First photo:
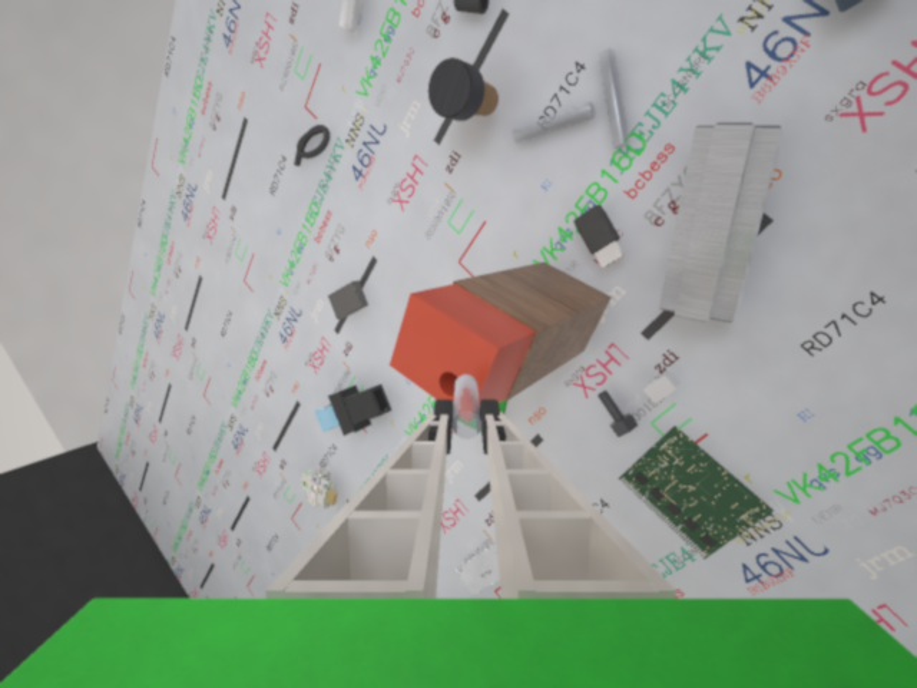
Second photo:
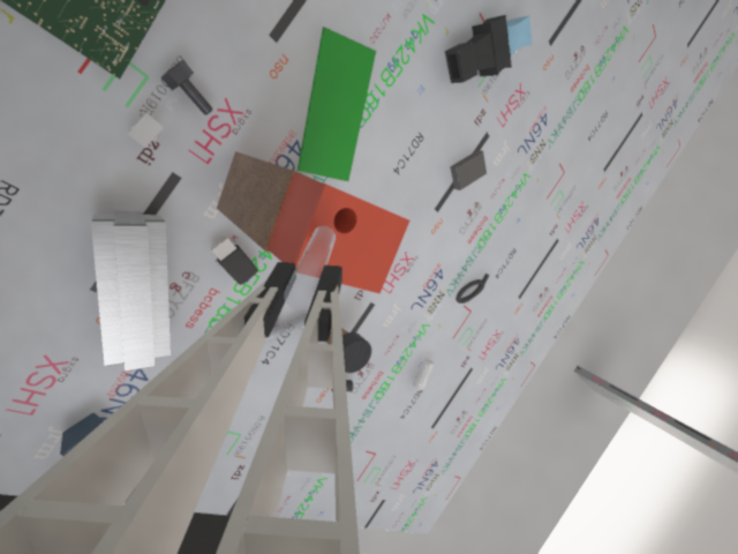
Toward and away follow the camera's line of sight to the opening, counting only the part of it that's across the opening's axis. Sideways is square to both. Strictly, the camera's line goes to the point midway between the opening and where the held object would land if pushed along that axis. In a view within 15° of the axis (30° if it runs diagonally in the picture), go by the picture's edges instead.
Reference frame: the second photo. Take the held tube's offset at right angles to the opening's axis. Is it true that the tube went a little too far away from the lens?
No
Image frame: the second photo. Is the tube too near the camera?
Yes
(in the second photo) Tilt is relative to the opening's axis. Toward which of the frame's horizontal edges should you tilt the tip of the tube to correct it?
Toward the bottom edge
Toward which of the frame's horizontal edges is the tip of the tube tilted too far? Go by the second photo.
Toward the top edge
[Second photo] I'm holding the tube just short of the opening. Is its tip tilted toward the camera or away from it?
Away from the camera.
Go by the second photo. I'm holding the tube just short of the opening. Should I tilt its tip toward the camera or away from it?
Toward the camera.
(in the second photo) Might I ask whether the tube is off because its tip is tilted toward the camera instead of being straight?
No
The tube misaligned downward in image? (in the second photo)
Yes
